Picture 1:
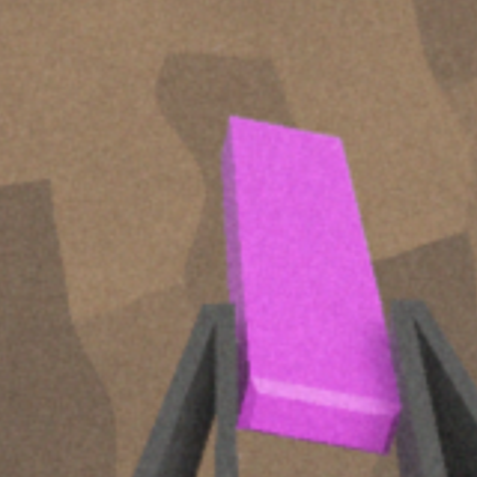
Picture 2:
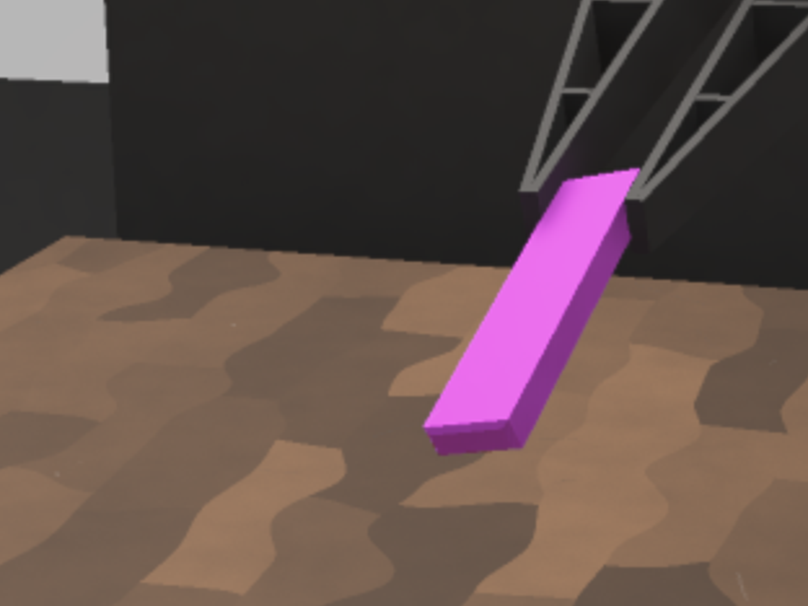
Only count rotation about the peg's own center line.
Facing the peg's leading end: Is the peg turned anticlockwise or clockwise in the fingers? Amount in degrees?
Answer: Anticlockwise, 14°

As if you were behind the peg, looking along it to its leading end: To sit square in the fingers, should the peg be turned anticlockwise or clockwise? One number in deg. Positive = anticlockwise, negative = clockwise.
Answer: 14

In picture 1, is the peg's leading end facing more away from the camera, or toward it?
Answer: Away

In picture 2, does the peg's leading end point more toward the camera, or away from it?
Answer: Toward

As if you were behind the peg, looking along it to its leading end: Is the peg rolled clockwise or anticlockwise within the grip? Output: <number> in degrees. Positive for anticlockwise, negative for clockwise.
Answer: -14

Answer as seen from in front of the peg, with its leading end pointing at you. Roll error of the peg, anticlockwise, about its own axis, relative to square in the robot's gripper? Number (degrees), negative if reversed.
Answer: 14
